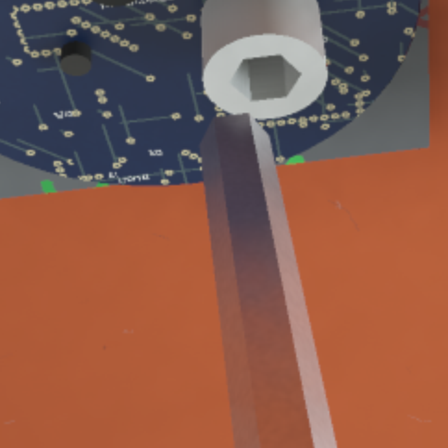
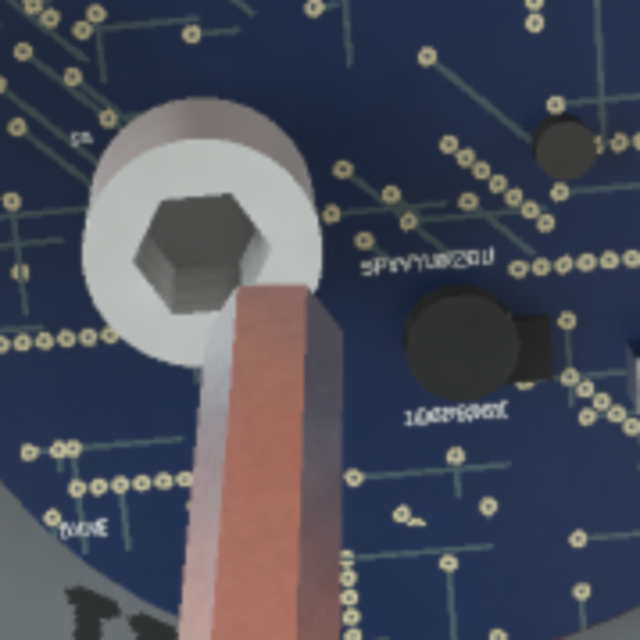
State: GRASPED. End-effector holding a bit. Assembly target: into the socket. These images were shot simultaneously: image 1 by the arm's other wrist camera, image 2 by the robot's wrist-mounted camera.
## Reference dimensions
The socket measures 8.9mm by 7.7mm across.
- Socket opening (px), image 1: [265, 78]
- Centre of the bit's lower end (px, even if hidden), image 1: [233, 138]
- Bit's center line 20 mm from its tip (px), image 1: [251, 246]
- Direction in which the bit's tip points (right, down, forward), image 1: [-0.13, -0.47, 0.87]
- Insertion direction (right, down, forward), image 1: [-0.07, -0.72, 0.69]
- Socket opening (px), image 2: [202, 254]
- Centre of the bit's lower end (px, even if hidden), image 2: [274, 327]
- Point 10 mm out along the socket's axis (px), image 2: [202, 307]
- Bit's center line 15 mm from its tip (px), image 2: [265, 499]
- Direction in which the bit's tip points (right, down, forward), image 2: [0.09, -0.57, 0.82]
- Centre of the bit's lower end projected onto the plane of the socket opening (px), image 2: [268, 272]
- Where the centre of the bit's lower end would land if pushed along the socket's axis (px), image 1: [230, 73]
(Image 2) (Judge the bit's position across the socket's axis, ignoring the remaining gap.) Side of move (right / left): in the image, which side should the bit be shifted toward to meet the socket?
Left
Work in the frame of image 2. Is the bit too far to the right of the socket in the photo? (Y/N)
Y
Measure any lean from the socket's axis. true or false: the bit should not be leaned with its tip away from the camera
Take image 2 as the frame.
false
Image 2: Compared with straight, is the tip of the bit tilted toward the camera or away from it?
The tip is tilted 18° toward the camera.
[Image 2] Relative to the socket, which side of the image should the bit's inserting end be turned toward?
Left
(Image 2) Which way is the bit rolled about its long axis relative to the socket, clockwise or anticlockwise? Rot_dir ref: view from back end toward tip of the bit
Clockwise
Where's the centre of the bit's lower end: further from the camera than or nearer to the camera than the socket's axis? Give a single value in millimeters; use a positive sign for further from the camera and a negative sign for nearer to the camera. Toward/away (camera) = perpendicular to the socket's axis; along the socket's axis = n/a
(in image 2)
1.5
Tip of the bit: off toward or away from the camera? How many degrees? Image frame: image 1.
Away, 18°
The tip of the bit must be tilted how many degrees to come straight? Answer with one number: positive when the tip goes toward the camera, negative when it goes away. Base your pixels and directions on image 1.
+18°
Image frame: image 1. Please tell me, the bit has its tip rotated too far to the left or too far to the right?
Too far to the left.
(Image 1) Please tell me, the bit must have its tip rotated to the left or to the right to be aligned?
To the right.
